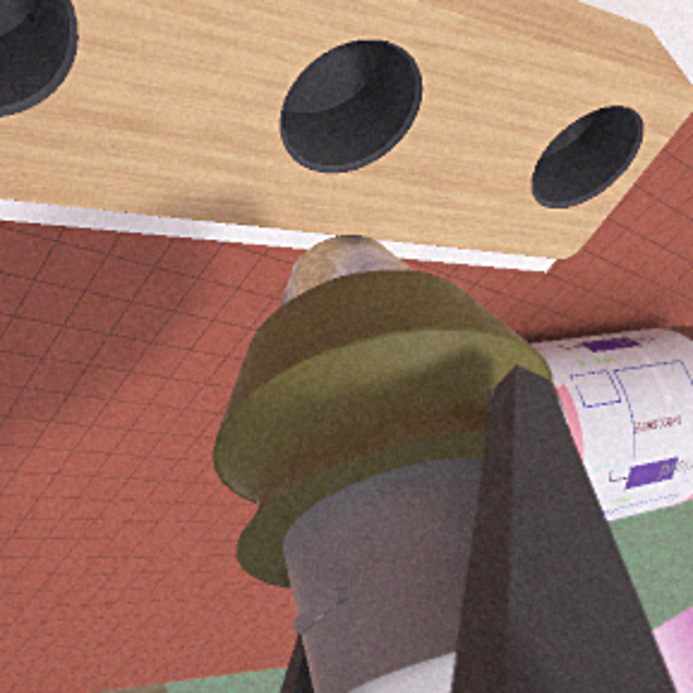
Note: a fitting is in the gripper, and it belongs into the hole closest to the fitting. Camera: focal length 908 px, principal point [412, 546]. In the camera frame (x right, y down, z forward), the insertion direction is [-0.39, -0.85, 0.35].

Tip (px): [340, 269]
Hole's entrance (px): [352, 111]
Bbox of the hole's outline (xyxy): [284, 44, 417, 169]
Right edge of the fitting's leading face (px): [387, 251]
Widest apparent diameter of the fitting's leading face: 100 px
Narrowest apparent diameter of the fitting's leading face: 64 px
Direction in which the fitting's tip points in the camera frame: [-0.25, -0.91, 0.34]
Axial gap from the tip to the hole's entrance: 31.6 mm
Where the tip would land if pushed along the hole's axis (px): [278, 142]
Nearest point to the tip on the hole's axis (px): [419, 235]

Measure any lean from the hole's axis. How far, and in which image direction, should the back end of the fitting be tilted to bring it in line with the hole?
8.7° to the right

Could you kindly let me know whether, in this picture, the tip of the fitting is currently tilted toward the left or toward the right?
The tip is tilted toward the right.
